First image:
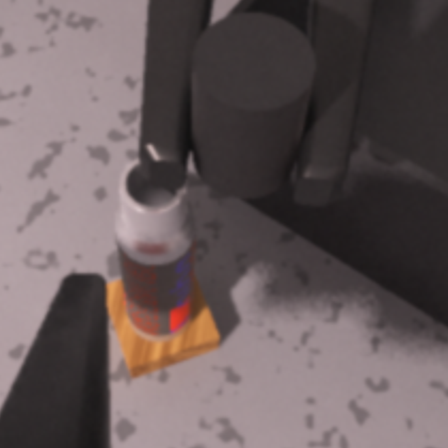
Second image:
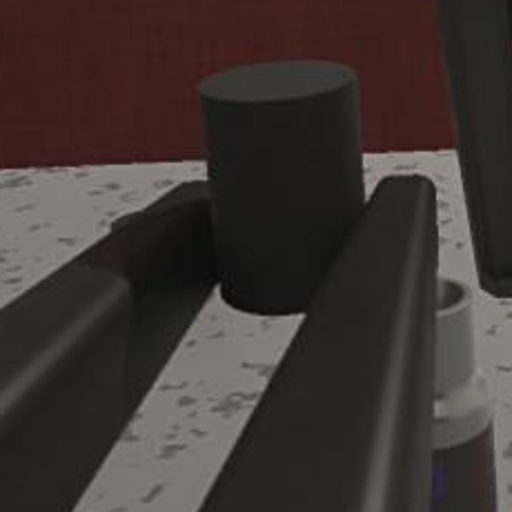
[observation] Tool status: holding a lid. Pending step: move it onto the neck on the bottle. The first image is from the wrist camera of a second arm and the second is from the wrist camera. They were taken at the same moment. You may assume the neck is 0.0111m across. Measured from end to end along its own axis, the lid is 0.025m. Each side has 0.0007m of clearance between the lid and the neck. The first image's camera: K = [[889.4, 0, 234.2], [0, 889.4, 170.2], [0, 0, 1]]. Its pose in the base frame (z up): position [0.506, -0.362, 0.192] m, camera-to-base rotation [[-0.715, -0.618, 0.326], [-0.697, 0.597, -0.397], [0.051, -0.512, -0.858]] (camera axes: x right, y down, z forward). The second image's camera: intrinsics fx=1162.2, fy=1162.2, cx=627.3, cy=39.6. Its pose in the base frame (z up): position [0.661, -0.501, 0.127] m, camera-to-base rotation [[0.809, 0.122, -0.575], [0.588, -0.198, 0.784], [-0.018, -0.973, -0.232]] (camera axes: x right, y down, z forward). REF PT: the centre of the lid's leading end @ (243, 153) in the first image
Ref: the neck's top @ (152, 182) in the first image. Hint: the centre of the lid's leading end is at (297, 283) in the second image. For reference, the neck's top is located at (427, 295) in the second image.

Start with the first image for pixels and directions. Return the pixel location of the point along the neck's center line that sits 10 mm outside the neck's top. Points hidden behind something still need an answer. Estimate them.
(151, 150)
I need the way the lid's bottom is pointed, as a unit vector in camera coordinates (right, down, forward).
[-0.05, 0.51, 0.86]
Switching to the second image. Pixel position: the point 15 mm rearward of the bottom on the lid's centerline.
(286, 163)
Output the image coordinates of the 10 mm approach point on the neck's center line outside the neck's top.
(422, 219)
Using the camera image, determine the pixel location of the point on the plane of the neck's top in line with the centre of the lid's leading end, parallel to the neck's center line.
(300, 318)
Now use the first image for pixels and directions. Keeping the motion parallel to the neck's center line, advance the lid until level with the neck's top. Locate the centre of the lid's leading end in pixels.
(242, 167)
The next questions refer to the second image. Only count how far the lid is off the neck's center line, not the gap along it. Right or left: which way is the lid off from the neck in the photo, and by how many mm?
Left, 15 mm
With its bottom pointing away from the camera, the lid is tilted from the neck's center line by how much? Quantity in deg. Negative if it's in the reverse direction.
0
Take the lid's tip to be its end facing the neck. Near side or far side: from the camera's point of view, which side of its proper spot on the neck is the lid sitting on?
Near side
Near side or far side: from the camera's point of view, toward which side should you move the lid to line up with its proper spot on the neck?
Far side
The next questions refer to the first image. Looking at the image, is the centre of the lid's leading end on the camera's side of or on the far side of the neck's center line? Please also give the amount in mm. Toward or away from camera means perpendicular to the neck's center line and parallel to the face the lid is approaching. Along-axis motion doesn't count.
3 mm to the far side
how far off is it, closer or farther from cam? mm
farther, 3 mm
